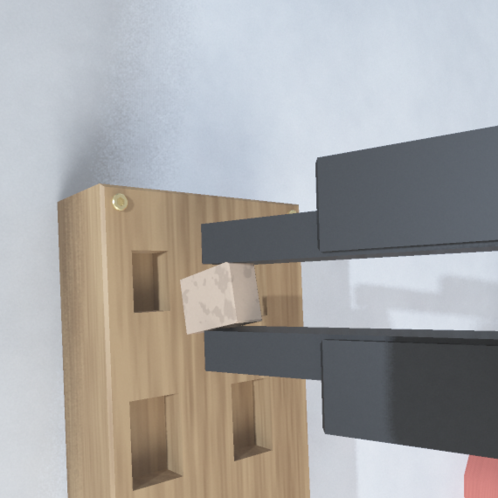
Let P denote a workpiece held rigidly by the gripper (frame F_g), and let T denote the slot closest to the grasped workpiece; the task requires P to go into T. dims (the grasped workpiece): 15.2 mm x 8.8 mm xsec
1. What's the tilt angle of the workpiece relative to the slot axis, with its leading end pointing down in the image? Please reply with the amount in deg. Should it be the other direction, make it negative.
9
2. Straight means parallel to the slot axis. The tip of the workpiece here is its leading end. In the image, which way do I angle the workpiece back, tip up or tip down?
Tip up
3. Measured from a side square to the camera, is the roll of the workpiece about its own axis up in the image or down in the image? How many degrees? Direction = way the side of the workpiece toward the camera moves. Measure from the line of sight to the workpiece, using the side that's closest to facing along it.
11 degrees up
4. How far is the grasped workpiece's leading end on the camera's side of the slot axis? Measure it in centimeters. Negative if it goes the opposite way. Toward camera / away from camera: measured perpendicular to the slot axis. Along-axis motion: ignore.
0.0
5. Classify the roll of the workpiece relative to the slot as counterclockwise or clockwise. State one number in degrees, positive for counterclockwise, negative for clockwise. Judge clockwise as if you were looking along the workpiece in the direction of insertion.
0
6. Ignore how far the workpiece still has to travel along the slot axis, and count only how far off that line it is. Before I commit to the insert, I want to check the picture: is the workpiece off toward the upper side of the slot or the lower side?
It's off toward the lower side in the picture.
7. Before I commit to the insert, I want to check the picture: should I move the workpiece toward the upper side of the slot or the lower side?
Move it toward the upper side in the picture.
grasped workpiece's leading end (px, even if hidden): (195, 306)
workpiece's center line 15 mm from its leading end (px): (227, 297)
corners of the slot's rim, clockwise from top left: (131, 250), (168, 250), (170, 310), (133, 313)
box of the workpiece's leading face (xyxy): [180, 281, 210, 332]
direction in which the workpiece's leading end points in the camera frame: [-0.61, 0.19, 0.77]
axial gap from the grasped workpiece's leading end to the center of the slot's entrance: 2.5 cm
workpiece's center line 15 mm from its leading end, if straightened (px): (228, 306)
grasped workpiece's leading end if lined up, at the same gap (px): (195, 277)
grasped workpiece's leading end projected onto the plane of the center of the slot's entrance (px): (151, 306)
